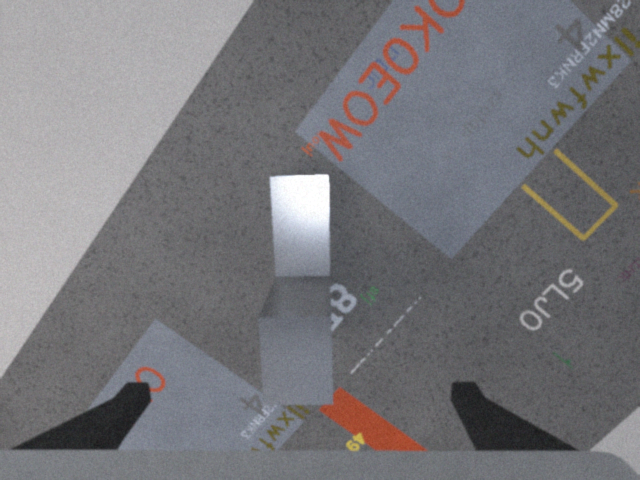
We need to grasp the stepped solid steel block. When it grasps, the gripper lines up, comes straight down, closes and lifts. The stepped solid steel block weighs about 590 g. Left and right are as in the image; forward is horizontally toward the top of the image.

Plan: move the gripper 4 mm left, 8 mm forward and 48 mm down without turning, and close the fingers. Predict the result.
It's held firmly, and lifts cleanly.

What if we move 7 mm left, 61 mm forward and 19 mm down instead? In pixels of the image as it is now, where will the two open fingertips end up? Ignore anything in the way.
(137, 211) and (426, 208)
